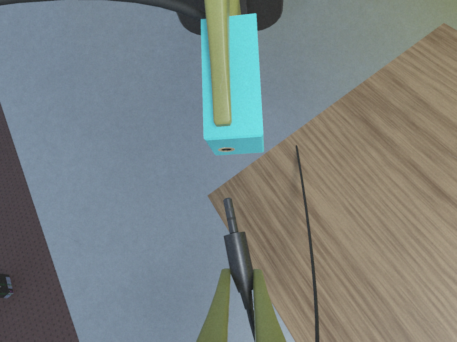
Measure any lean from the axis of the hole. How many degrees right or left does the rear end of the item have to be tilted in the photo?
9° left.

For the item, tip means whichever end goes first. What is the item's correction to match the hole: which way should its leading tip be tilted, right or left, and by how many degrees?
Right, 9 degrees

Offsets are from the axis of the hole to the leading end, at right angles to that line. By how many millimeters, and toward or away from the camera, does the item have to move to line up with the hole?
2.8 mm away from the camera.

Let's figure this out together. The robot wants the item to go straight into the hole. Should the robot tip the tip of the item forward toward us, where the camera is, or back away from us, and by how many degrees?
Forward toward us, 5 degrees.

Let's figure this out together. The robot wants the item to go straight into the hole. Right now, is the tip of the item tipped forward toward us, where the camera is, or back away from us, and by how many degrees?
Back away from us, 5 degrees.

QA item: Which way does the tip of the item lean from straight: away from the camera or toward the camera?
The tip leans 5° away from the camera.
